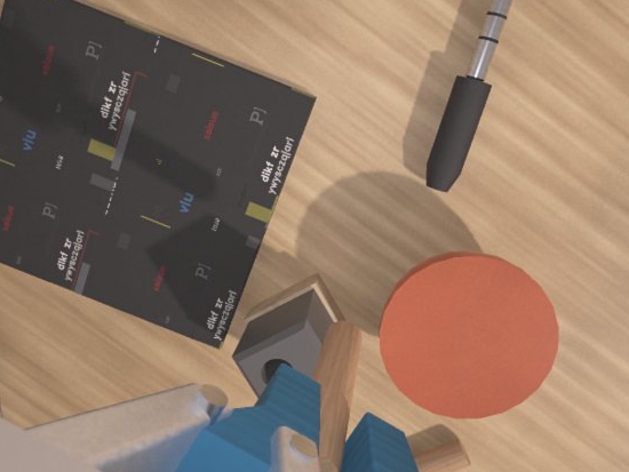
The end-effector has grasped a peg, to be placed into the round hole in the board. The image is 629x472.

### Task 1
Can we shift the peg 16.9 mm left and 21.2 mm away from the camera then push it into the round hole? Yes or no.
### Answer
No. Tilt the peg's rear end 4 degrees right and 3 degrees towards the camera, pivoting on its tip. Then make that move, and slide it straight in.
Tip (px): [343, 337]
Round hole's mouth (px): [277, 374]
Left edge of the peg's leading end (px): [326, 333]
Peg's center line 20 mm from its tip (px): [334, 376]
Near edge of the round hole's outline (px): [280, 358]
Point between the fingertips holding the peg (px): [319, 434]
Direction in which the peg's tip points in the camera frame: [0.16, -0.26, 0.95]
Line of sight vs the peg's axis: 28 degrees
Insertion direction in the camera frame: [0.08, -0.22, 0.97]
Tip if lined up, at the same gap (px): [272, 392]
